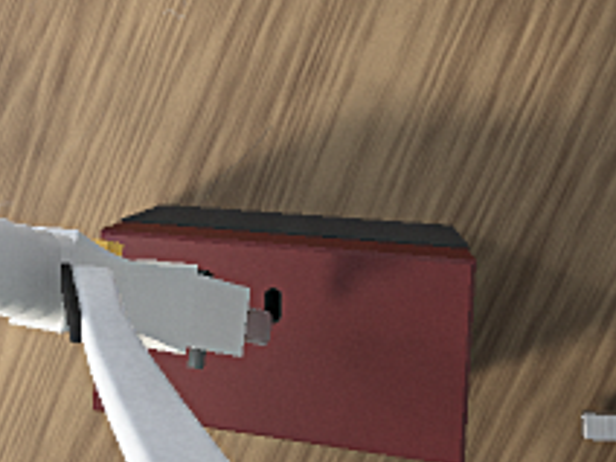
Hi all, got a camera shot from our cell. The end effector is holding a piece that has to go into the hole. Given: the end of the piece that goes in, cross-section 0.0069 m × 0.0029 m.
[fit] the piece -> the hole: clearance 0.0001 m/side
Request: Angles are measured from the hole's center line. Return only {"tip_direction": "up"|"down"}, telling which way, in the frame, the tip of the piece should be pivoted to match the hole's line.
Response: {"tip_direction": "up"}

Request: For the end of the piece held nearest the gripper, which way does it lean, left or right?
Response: left

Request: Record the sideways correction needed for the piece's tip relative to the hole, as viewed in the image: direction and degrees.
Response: Left, 24°

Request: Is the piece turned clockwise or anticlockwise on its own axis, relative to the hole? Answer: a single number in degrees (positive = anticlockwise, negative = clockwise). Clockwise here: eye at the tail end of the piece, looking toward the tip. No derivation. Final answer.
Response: 0

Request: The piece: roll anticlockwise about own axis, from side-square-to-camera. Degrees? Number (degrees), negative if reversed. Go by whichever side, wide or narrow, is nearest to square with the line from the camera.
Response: 4
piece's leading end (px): (264, 328)
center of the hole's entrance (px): (272, 305)
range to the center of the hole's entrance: 22.3 cm

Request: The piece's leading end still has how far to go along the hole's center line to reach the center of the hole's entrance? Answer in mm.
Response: Can't tell exactly from nearly end-on: probably 1 to 25 mm. A side view would settle it.
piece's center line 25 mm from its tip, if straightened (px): (250, 355)
